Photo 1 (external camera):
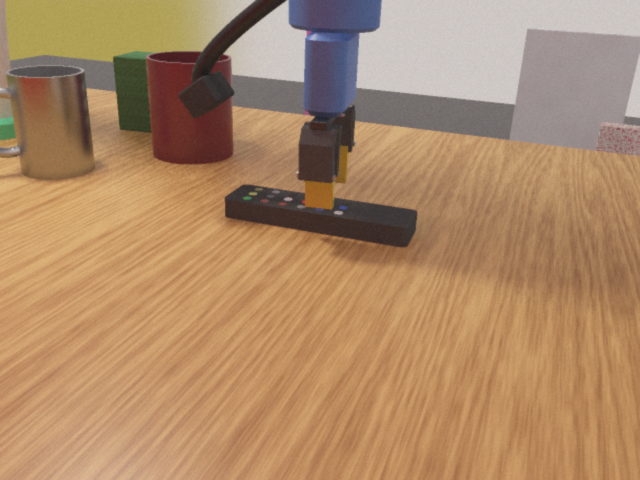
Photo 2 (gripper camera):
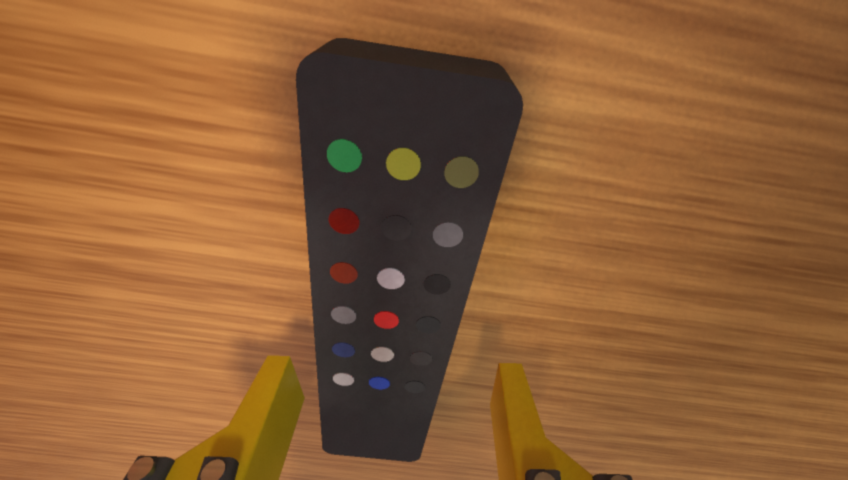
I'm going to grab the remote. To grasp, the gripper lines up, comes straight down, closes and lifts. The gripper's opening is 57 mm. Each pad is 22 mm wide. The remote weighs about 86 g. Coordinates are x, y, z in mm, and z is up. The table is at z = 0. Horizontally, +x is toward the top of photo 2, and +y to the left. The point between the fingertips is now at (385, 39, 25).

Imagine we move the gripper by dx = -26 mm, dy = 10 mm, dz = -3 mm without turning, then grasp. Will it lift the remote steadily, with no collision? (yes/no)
no

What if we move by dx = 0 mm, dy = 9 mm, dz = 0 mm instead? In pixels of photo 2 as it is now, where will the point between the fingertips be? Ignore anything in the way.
(363, 380)

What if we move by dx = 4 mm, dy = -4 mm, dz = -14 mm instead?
(412, 334)
